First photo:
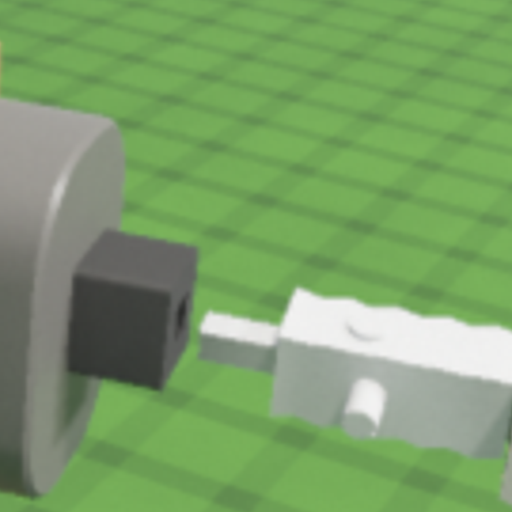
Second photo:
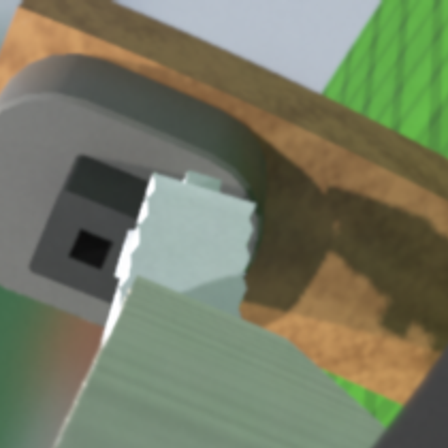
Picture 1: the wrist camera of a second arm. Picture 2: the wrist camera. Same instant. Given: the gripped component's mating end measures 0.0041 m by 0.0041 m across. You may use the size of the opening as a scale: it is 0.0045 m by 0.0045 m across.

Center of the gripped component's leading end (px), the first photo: [202, 335]
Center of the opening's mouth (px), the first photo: [180, 318]
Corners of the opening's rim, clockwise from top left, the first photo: [187, 291], [183, 327], [173, 345], [177, 308]
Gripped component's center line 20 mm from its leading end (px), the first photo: [369, 369]
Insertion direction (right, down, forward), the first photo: [-0.96, -0.19, 0.21]
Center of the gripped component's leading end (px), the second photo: [199, 189]
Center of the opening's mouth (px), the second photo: [90, 249]
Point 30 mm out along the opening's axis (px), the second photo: [40, 394]
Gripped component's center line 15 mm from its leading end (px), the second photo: [186, 250]
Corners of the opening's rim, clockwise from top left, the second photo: [80, 228], [114, 242], [101, 270], [67, 257]
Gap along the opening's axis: 0.2 mm
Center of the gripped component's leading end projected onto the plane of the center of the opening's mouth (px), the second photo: [200, 188]
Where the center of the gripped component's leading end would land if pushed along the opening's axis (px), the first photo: [201, 335]

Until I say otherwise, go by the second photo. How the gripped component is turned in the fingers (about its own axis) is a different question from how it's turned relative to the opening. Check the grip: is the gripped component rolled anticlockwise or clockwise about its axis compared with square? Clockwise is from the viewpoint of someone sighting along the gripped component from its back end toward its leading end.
Anticlockwise

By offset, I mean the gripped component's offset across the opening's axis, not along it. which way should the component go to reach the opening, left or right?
left

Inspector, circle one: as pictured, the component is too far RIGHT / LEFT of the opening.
Right

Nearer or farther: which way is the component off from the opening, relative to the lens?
Nearer

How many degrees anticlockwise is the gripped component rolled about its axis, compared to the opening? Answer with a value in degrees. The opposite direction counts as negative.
7.6

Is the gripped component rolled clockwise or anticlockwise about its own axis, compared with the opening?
Anticlockwise
